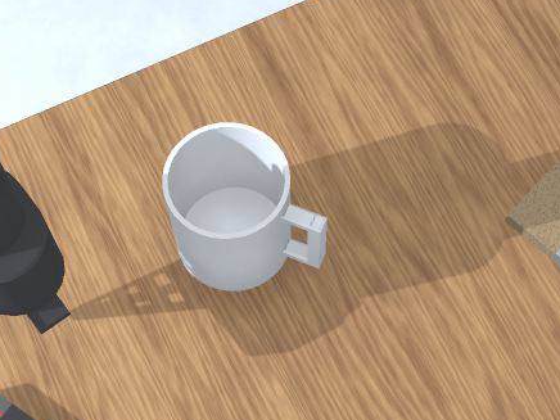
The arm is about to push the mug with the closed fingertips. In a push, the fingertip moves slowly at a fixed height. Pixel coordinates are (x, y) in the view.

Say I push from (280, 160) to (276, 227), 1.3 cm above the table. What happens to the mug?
It slides, and turns clockwise by about 25° (seen from above).
